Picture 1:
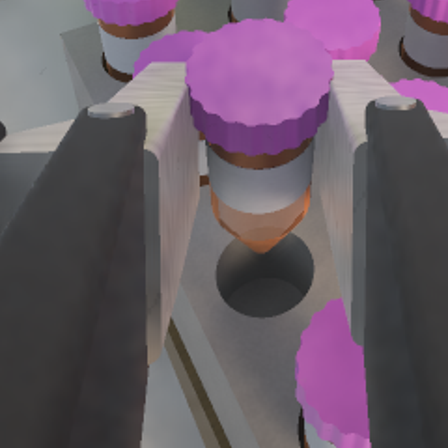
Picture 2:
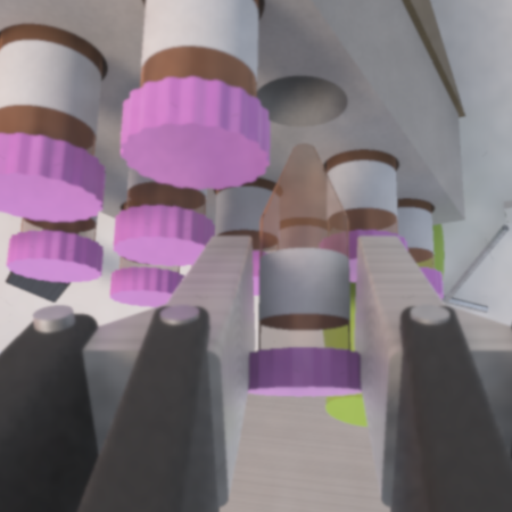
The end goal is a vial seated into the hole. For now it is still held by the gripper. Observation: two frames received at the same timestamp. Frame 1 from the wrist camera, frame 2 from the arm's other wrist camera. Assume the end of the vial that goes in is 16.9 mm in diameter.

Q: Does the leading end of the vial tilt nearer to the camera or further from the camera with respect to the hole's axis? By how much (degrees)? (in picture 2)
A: 0°
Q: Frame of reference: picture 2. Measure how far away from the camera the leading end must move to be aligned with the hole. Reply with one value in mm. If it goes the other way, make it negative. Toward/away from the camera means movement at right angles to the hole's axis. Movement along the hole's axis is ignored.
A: -0.2
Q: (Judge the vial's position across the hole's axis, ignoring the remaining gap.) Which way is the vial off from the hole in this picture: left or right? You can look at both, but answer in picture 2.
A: right
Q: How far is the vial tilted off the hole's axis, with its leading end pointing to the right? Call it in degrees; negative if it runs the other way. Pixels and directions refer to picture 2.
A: 0
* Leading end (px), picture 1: (261, 242)
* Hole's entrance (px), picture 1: (265, 270)
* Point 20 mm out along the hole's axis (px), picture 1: (265, 213)
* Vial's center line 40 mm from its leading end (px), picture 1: (260, 103)
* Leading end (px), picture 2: (304, 148)
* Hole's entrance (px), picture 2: (300, 103)
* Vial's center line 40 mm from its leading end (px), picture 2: (304, 349)
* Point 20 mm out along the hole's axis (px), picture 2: (300, 196)
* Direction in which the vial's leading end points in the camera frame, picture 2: [0.00, -0.97, 0.23]
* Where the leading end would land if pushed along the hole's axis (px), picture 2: (304, 103)
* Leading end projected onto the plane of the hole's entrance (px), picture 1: (261, 269)
